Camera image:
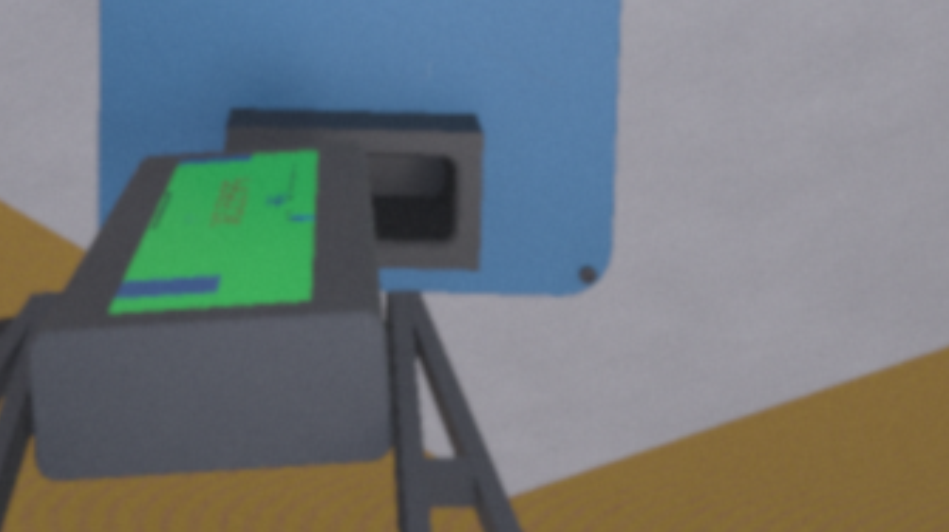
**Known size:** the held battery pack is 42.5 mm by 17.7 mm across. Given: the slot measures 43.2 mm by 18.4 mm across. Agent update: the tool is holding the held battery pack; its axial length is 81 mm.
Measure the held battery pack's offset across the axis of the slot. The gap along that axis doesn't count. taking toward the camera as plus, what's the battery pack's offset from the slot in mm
+10.0 mm
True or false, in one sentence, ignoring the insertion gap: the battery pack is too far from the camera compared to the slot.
False, it is not too far from the camera.
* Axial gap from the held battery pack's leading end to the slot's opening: 28.6 mm
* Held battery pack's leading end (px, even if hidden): [254, 196]
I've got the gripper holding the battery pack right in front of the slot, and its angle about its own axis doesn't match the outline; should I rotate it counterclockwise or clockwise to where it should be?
Rotate it 5° clockwise.
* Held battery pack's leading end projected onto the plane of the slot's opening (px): [263, 145]
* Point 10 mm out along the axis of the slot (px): [353, 217]
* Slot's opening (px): [352, 199]
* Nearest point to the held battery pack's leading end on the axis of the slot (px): [354, 256]
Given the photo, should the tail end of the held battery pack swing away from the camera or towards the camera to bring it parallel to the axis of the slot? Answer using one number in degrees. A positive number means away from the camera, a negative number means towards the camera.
4
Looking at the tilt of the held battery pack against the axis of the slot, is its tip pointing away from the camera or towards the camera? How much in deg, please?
Away, 4°
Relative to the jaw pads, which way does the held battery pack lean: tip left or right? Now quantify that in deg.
Left, 1°
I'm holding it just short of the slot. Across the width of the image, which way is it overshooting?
To the left.
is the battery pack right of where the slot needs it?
no
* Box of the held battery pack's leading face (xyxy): [139, 143, 368, 248]
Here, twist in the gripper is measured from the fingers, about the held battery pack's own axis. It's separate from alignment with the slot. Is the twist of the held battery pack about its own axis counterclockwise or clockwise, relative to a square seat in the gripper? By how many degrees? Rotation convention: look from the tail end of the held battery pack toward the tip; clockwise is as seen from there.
Counterclockwise, 3°
